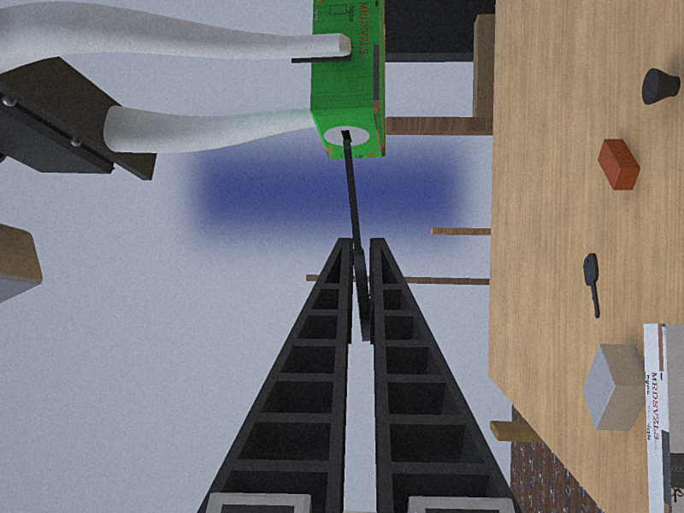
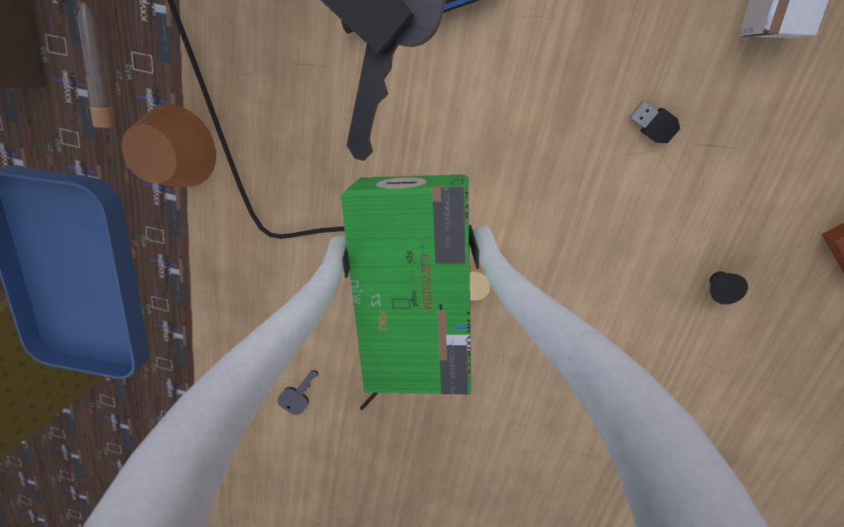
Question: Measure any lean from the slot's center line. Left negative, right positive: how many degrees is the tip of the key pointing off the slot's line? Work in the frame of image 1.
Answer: -7°

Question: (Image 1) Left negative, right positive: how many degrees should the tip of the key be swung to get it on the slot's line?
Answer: 7°

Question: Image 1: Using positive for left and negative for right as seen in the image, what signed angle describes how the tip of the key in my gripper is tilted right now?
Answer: 7°

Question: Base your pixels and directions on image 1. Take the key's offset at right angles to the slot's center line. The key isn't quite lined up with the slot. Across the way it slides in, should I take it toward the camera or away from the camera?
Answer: away

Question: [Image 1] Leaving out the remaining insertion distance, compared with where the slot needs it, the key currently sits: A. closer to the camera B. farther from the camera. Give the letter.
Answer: A

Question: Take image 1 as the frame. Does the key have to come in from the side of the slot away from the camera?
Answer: No

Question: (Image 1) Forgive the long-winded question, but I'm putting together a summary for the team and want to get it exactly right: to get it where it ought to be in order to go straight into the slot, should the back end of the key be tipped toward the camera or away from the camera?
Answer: Toward

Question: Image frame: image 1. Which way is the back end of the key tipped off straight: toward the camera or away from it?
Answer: The back end is tipped away from the camera.
